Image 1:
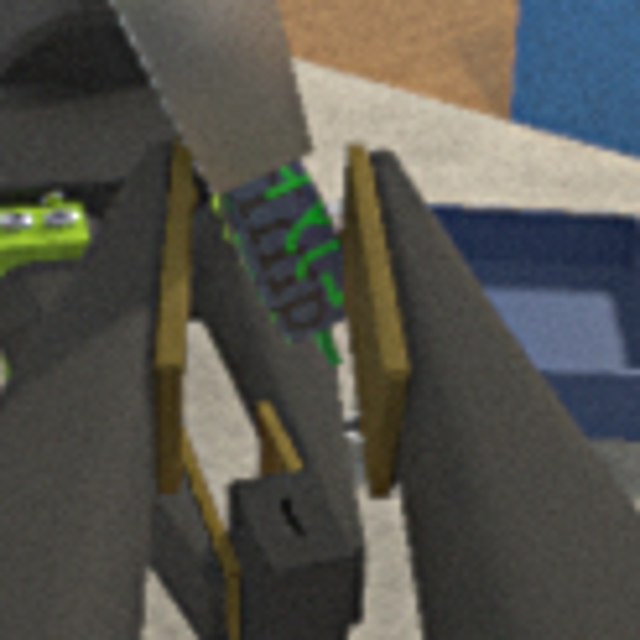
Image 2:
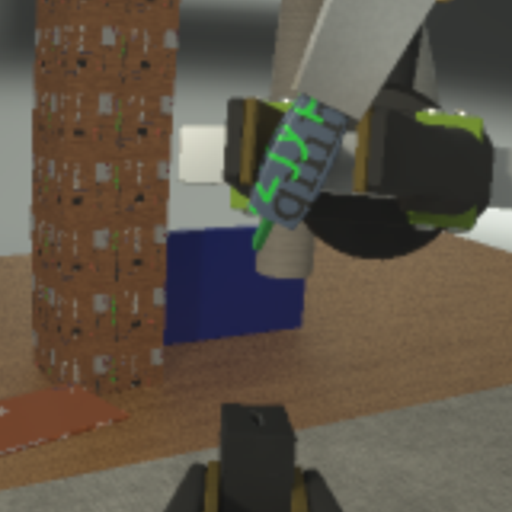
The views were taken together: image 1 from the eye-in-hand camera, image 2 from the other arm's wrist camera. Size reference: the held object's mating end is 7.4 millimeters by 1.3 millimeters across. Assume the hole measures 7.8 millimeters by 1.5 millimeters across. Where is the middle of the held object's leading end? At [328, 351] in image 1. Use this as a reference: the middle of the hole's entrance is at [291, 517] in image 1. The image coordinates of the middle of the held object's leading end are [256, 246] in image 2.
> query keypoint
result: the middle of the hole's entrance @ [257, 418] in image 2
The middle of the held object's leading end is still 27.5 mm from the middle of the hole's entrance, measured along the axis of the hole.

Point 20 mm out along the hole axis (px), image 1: [301, 388]
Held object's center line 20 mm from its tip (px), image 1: [267, 197]
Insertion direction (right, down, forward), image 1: [-0.07, 0.93, 0.36]
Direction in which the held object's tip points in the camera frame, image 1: [0.30, 0.89, 0.34]
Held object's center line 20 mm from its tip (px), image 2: [310, 132]
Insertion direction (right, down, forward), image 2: [-0.07, 0.97, 0.25]
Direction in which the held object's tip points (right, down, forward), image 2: [-0.42, 0.85, 0.31]
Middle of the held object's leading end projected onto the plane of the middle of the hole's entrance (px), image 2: [246, 411]
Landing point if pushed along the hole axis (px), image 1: [312, 534]
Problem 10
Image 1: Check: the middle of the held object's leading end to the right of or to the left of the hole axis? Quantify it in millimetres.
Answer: 2.7 mm right
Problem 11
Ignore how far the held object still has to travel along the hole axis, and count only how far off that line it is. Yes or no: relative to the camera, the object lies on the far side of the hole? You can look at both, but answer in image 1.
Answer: No
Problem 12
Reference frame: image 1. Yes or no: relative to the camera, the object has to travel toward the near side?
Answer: No
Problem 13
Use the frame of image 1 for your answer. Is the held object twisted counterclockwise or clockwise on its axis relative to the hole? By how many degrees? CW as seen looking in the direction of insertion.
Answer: Unclear from this view: probably between 15 degrees clockwise and 15 degrees counterclockwise. I'd look again from closer, or from another side.
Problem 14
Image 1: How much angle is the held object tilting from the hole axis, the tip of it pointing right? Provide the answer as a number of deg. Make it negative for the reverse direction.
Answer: +22
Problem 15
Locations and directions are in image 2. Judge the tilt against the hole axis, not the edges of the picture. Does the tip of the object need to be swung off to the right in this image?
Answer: Yes.
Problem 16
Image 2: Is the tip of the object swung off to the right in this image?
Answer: No.
